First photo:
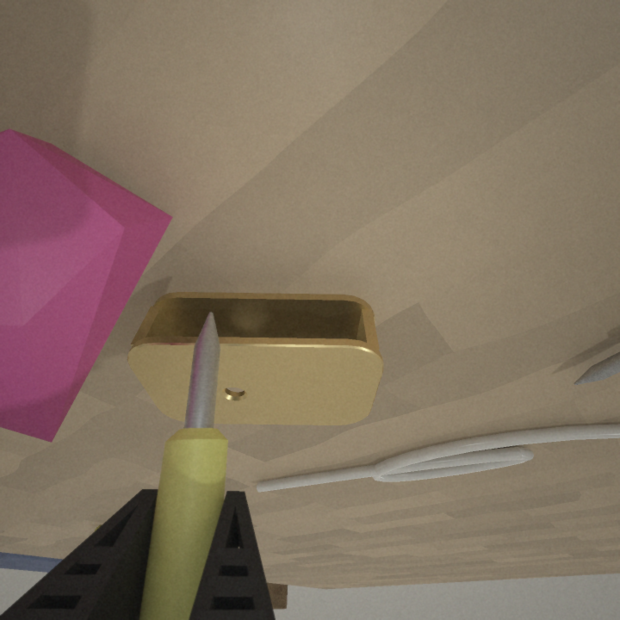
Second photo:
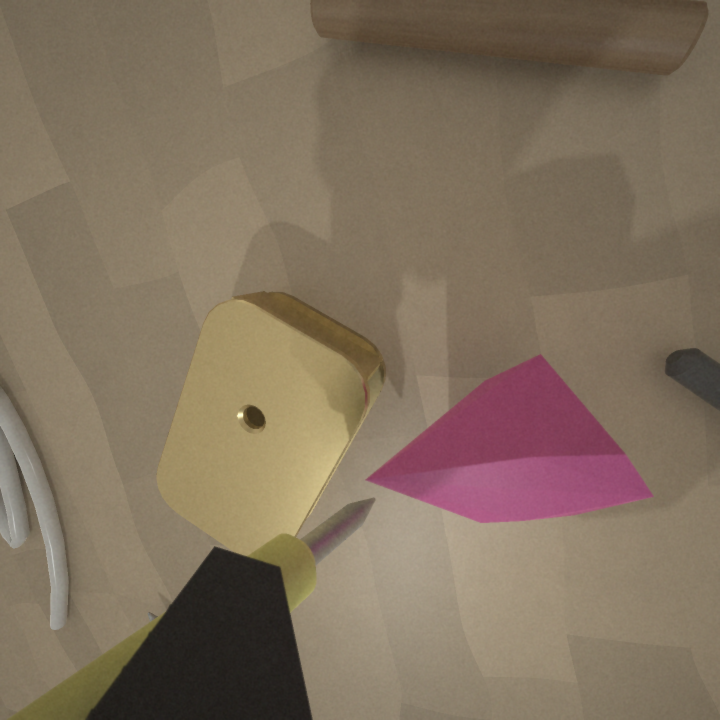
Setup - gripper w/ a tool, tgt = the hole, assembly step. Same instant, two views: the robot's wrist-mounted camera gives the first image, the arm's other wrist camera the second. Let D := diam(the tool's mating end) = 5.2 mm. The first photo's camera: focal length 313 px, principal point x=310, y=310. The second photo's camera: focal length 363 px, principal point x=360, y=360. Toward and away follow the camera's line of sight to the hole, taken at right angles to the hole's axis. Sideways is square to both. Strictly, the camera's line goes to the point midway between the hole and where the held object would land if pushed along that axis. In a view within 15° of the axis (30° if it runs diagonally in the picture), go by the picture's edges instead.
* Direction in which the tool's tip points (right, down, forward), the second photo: [0.57, -0.12, 0.81]
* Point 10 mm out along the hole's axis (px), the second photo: x=226, y=438
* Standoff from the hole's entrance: 0.3 mm
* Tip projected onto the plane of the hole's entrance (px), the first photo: x=211, y=312
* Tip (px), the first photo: x=211, y=312
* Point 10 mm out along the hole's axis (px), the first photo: x=227, y=426
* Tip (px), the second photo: x=374, y=499
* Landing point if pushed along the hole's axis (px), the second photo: x=374, y=498
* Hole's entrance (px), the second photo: x=251, y=419

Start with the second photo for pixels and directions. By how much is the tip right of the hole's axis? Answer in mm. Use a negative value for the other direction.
34.3

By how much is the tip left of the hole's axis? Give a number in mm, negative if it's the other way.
-34.3
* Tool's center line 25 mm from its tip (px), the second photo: x=296, y=561
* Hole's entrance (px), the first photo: x=234, y=394

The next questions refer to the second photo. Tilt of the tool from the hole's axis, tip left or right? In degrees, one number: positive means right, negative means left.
19
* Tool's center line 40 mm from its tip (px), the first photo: x=187, y=534
